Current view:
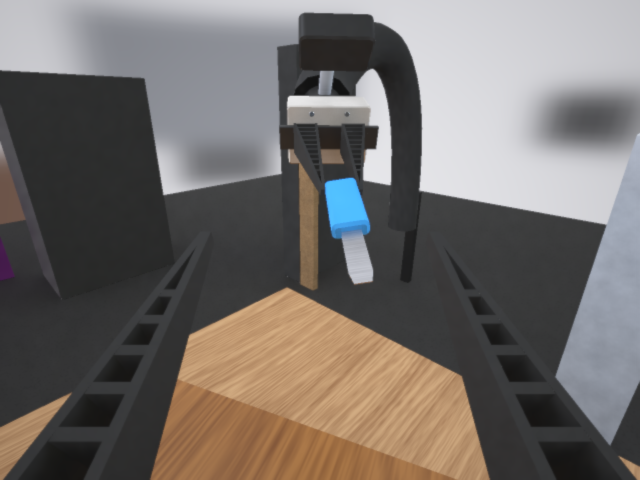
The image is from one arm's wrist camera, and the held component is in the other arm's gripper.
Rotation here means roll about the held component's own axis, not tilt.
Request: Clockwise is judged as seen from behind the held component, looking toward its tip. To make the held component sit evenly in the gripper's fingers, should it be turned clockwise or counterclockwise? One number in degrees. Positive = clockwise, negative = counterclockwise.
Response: -9

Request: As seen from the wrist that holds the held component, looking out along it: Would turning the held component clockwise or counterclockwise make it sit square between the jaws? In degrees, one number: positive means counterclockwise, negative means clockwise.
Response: 9
